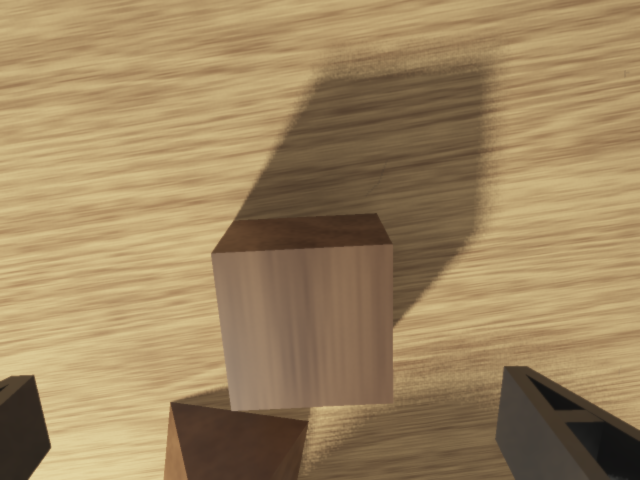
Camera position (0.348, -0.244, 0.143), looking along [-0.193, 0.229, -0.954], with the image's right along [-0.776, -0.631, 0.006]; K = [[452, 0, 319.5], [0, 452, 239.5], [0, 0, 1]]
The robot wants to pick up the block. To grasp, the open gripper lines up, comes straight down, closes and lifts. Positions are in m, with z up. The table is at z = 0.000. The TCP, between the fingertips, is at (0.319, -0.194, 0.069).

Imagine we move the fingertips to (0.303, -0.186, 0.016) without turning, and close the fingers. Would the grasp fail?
No.
